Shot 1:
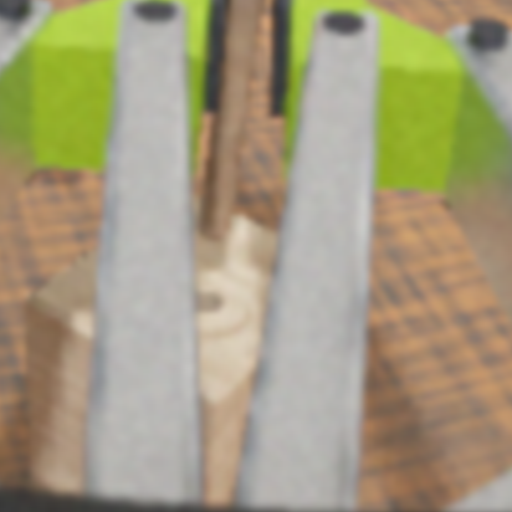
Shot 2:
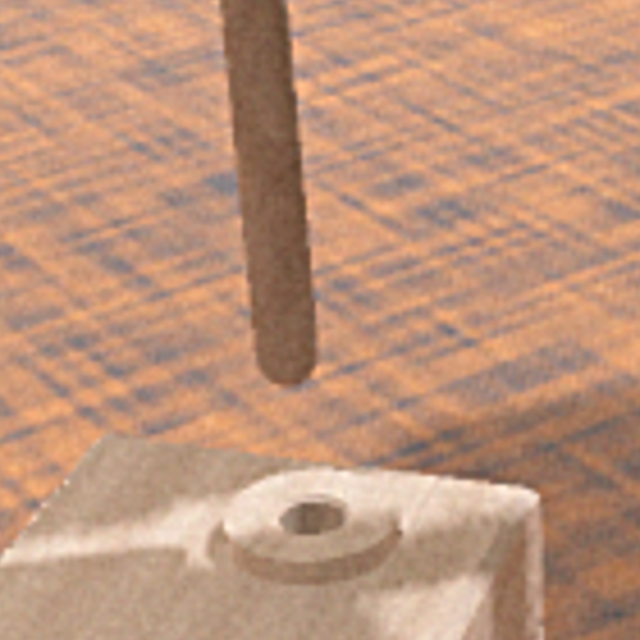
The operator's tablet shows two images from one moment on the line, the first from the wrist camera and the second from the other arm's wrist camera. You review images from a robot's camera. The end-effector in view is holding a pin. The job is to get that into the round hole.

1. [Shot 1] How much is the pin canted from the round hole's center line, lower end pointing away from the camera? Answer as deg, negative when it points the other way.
0
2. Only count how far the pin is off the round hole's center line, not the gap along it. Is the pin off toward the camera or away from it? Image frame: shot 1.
away
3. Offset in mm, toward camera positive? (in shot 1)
-1 mm
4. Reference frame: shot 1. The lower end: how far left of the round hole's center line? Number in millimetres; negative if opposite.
0
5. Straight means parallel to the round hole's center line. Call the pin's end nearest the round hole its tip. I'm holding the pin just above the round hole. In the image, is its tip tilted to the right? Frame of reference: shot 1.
No
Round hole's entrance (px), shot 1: (206, 299)
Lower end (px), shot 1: (211, 236)
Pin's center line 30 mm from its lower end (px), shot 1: (236, 70)
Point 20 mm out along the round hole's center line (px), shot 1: (211, 198)
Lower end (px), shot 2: (289, 383)
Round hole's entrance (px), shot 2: (311, 514)
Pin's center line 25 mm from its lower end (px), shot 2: (260, 73)
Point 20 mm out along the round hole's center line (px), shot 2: (294, 291)
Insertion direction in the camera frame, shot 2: [0.06, 0.82, 0.56]
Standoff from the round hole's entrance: 12 mm
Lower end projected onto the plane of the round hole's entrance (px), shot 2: (300, 513)
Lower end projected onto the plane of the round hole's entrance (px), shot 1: (208, 295)
